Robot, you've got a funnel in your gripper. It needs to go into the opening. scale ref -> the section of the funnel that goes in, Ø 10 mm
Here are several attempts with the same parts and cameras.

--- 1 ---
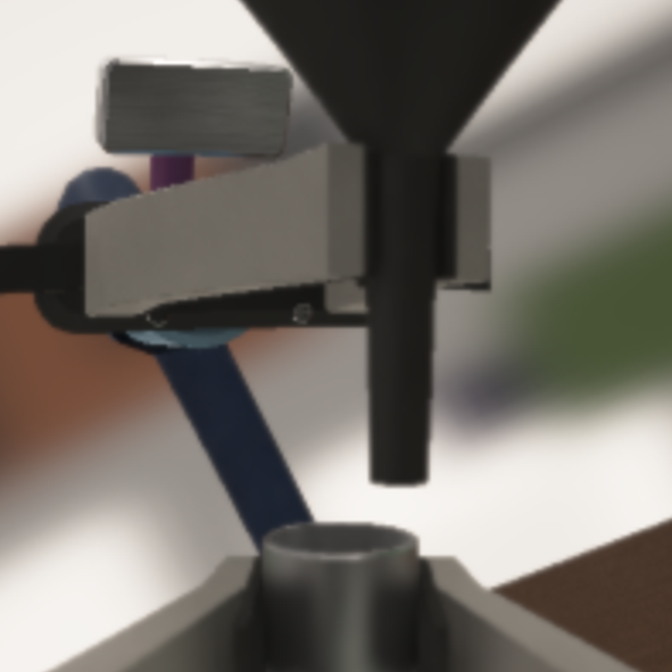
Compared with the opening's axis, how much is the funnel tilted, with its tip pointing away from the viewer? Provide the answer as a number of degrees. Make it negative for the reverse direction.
0

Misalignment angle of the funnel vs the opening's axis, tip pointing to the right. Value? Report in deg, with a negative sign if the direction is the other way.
0

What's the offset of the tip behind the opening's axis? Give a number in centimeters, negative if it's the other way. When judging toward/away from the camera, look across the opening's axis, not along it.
-0.89
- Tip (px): [399, 482]
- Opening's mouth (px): [341, 536]
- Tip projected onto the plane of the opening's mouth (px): [398, 551]

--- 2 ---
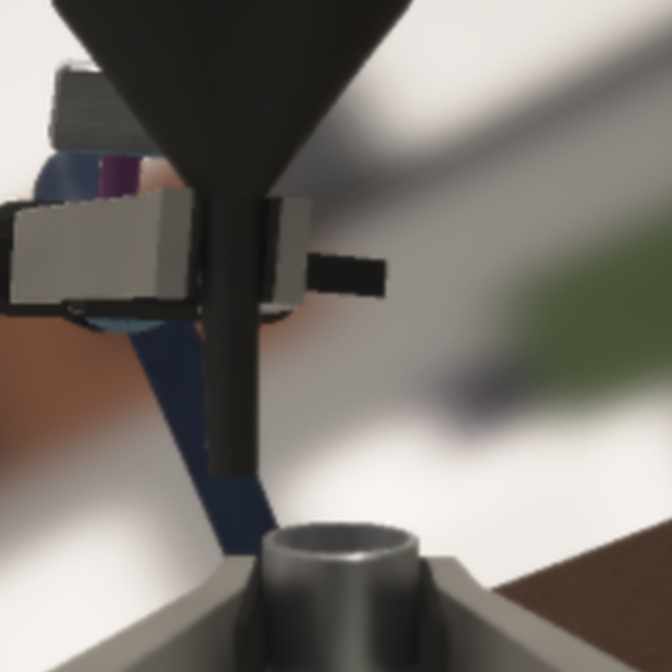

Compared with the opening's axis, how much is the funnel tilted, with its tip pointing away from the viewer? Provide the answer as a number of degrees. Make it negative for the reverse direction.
0

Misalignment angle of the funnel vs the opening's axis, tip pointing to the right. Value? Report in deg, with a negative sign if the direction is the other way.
0

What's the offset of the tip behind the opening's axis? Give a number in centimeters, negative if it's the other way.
+1.45
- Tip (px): [233, 472]
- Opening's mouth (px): [341, 536]
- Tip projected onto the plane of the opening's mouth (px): [234, 518]

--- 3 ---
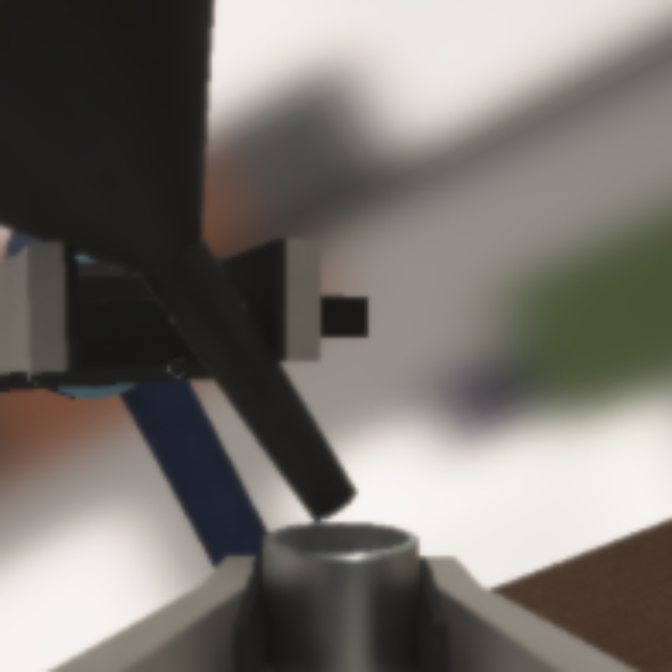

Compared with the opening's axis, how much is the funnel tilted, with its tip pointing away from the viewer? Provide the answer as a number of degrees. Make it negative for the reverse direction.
+14

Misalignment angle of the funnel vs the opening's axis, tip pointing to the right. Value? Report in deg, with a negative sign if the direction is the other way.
+30

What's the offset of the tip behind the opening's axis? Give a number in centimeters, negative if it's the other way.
+0.26
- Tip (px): [334, 504]
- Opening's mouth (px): [341, 536]
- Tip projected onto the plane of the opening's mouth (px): [334, 532]

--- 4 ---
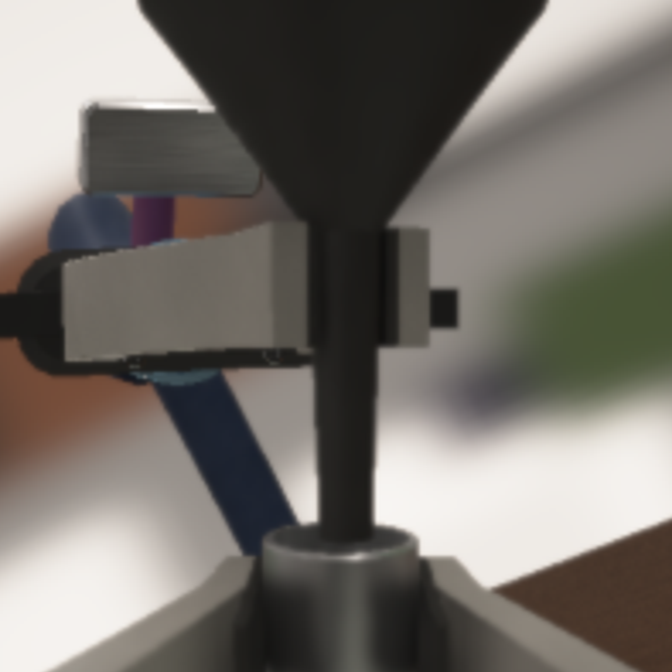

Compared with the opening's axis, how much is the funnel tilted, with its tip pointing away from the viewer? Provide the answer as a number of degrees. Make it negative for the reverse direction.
0

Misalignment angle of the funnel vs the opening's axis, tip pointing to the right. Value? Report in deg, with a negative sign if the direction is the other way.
0

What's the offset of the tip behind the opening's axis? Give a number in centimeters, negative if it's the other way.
-0.19
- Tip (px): [346, 537]
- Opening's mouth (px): [341, 536]
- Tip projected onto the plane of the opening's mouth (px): [346, 539]
